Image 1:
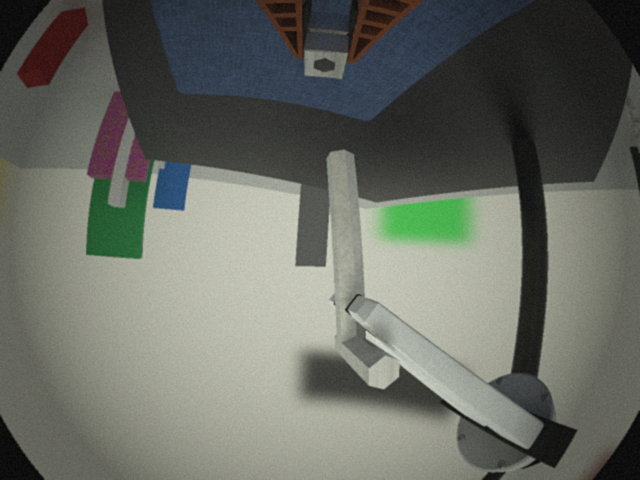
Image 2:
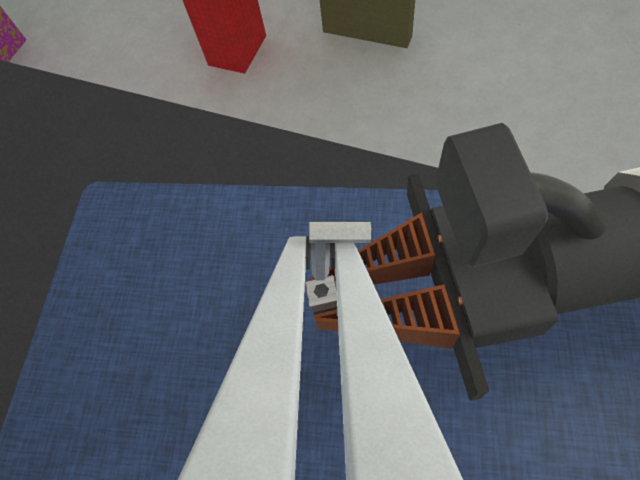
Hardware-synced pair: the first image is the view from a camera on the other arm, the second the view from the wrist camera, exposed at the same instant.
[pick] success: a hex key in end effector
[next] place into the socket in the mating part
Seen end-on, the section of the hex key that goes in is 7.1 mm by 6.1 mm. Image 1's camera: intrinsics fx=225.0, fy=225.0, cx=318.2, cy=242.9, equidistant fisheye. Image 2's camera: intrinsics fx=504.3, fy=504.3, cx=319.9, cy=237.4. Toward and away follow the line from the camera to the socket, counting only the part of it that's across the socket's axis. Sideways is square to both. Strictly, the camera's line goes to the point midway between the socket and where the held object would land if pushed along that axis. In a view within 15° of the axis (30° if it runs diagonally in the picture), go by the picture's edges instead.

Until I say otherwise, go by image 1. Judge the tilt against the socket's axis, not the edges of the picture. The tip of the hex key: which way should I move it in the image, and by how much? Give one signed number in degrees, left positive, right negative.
-8°
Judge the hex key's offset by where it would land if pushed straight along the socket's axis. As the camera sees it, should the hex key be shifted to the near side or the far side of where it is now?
the far side
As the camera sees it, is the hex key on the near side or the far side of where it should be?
the near side
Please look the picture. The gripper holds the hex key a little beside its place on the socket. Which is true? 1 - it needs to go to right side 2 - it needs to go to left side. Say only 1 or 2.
2
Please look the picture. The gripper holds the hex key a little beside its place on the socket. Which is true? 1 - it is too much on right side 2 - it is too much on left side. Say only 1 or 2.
1
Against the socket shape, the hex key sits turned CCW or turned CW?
CW
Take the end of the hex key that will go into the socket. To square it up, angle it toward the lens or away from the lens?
Toward the lens
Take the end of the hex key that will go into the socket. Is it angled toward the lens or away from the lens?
Away from the lens
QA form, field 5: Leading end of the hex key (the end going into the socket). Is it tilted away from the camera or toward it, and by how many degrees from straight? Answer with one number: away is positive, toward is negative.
10°
